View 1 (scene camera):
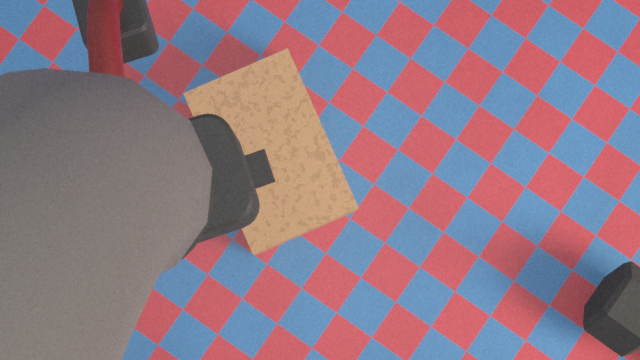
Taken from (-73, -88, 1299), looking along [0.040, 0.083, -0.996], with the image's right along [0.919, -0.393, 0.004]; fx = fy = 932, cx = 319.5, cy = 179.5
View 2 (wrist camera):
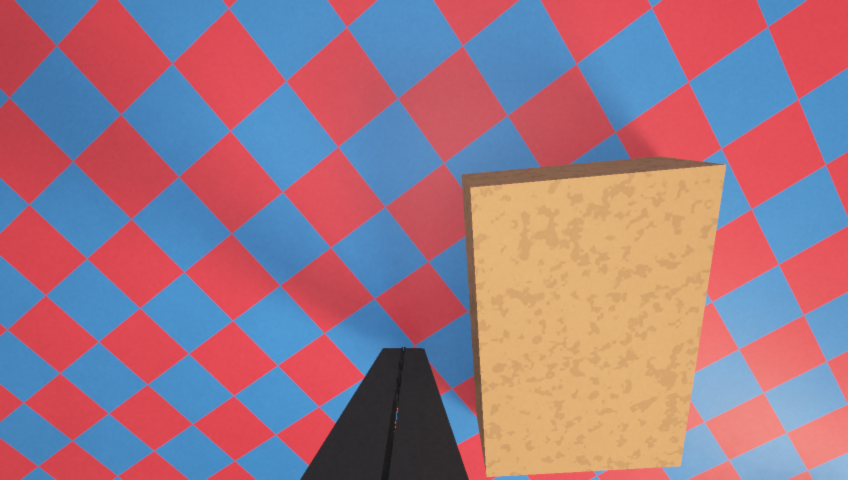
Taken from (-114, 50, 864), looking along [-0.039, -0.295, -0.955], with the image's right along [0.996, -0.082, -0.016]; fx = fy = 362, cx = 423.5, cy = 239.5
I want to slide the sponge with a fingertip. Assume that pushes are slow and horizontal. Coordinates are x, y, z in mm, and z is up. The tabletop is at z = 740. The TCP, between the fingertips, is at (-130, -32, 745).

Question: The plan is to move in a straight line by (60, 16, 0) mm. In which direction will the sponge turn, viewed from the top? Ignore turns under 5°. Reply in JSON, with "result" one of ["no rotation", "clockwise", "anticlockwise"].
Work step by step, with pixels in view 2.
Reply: The push goes from (404, 352) to (563, 306).
In view 2, it goes mostly right.
The center of mass is at (571, 320). Projected to the push's height, it's at (561, 307).
The push's line passes through the center of mass.
Pushing right, through the center of mass, slides it with almost no turn.
Answer: {"result": "no rotation"}
